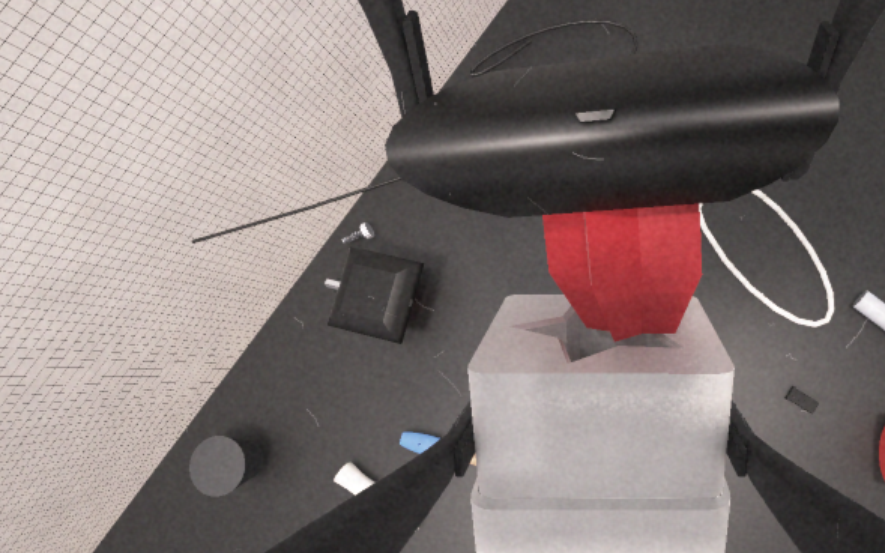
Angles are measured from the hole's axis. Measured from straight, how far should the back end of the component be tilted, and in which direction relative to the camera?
4°, toward the camera
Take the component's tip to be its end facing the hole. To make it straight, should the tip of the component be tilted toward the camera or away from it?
The tip should be tilted 4° away from the camera.
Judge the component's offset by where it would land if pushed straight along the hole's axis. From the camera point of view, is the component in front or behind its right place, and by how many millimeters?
In front, 4.1 mm
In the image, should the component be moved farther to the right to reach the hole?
No
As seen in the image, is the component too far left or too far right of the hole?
Too far right
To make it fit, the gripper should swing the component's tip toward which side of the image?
Left
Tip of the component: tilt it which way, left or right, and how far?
5° to the left
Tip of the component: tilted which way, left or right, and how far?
5° to the right
